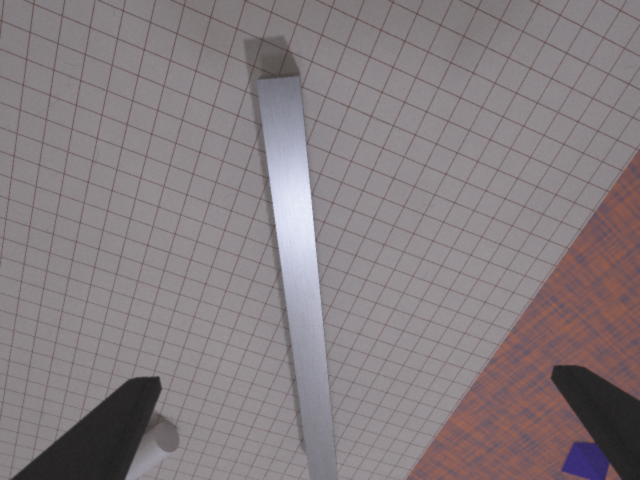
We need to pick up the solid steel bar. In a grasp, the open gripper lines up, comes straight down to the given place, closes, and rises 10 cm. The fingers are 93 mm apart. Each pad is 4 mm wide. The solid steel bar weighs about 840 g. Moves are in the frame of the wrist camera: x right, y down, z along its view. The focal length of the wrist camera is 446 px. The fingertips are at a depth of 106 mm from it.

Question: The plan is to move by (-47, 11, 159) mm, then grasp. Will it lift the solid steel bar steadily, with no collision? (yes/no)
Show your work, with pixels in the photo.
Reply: Open fingertips: (177, 315) and (333, 311)
Their height above the table: 5 mm
Way in: clear.
The fingers overlap it by 16 mm from their tips.
Width at the pads: 18 mm
Once gripped, the pads press on it head-on.
Weight: about 840 g
Center of mass: (306, 316), 1 mm horizontally from the middle of where it's gripped
The pads can hold that.
Answer: yes

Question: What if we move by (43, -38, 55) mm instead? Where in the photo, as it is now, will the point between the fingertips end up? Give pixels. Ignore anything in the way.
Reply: (463, 224)

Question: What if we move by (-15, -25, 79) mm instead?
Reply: (305, 258)

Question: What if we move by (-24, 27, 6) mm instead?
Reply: (260, 478)
